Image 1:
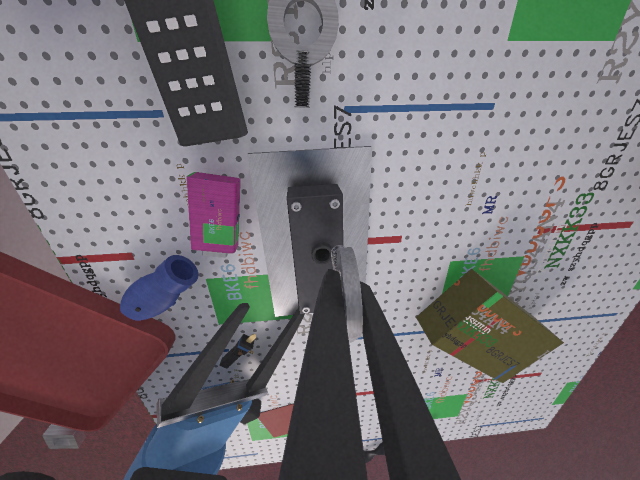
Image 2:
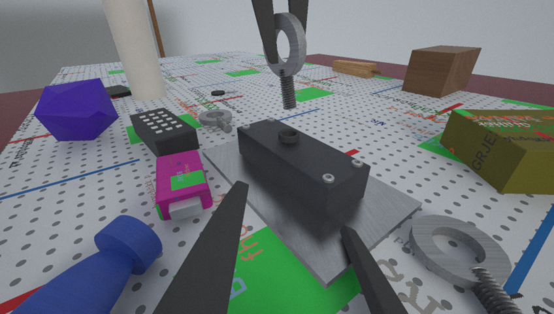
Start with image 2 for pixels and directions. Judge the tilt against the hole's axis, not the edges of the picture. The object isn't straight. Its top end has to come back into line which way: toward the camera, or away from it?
toward
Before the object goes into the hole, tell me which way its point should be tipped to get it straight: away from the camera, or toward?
Away
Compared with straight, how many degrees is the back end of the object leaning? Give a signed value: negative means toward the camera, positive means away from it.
+4°
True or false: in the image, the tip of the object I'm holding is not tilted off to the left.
True
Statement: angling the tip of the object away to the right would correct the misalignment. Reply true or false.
false
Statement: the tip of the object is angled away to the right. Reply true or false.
true
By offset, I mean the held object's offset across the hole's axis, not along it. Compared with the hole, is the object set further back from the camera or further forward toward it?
Further back
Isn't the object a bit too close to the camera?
No
